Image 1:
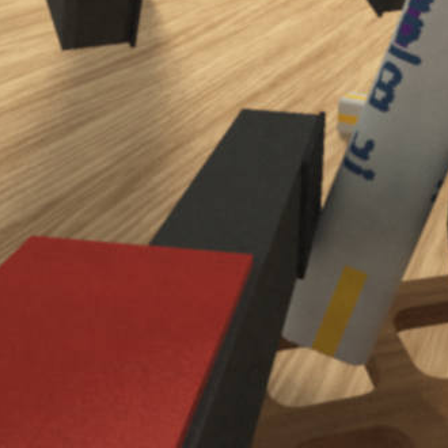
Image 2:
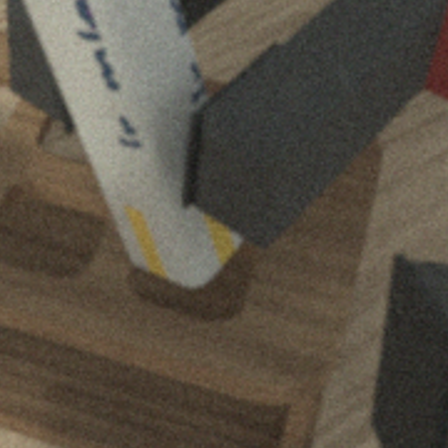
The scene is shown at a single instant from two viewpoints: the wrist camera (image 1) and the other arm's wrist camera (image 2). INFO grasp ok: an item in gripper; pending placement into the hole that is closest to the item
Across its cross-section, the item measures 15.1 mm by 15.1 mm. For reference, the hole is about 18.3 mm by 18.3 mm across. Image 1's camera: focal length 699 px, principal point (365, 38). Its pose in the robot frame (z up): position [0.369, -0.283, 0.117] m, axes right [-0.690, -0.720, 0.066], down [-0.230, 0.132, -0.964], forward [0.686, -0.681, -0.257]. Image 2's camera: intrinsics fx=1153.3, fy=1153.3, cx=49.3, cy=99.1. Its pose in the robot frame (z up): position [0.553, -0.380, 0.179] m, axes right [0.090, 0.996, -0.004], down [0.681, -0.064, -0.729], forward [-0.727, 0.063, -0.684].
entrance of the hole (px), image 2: (193, 267)
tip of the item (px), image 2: (189, 242)
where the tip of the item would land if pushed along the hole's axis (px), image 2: (186, 266)
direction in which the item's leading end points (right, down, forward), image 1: [-0.37, 0.92, 0.12]

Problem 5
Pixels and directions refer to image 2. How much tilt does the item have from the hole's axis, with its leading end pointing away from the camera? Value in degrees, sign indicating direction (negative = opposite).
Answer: -2

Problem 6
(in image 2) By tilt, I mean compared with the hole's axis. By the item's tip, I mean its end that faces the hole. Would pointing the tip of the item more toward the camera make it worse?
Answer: Yes

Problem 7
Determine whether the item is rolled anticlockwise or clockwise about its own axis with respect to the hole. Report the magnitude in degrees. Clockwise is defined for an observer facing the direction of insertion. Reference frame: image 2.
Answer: clockwise, 22°

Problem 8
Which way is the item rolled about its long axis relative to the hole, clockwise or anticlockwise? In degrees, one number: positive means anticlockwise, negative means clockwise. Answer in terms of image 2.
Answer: -22
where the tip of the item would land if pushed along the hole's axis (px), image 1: (323, 358)
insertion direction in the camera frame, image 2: [0.00, 0.73, 0.68]
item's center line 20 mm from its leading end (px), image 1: (370, 218)
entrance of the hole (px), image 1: (317, 359)
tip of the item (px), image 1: (325, 327)
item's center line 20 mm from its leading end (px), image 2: (155, 147)

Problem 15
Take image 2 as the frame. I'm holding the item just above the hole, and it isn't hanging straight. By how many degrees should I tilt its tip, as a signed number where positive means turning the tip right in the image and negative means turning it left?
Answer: -19°
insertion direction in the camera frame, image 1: [-0.07, 0.96, 0.26]
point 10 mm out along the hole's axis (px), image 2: (198, 226)
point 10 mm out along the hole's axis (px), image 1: (320, 306)
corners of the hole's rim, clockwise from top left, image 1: (252, 332), (353, 316), (388, 389), (273, 412)

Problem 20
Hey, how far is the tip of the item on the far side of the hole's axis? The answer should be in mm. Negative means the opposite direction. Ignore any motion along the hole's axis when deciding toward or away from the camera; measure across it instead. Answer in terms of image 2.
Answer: +0.1
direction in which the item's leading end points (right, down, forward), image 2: [0.32, 0.75, 0.57]
